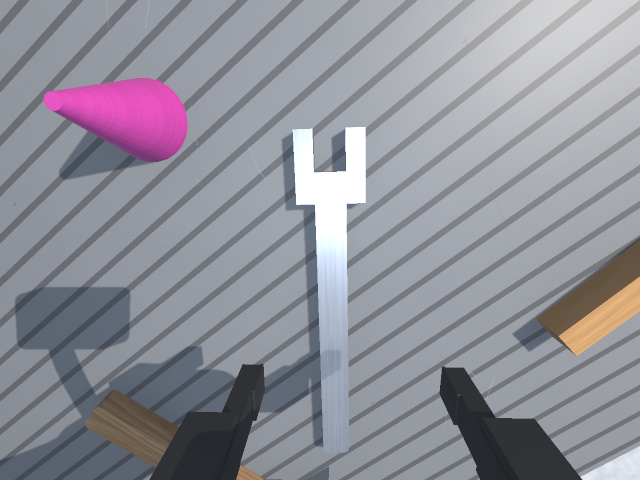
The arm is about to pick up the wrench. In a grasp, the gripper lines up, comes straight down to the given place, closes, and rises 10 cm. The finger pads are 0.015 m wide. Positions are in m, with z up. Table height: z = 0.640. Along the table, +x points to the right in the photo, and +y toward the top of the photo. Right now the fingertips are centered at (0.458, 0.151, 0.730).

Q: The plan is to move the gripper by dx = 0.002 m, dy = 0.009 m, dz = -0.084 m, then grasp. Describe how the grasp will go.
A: It's held firmly, and lifts cleanly.

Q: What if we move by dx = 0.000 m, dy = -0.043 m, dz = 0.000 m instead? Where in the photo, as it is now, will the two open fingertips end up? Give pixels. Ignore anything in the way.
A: (267, 448) and (433, 452)

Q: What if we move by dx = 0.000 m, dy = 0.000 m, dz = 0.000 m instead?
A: (264, 376) and (440, 379)

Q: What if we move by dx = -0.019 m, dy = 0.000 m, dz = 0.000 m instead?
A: (225, 376) and (400, 379)

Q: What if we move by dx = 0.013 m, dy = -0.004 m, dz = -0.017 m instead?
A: (293, 363) and (453, 366)

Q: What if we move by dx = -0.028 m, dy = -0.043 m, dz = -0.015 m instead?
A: (223, 424) and (374, 427)

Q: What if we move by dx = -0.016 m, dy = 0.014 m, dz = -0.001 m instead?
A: (230, 351) and (408, 353)

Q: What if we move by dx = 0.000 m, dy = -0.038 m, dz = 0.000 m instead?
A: (267, 440) and (434, 444)
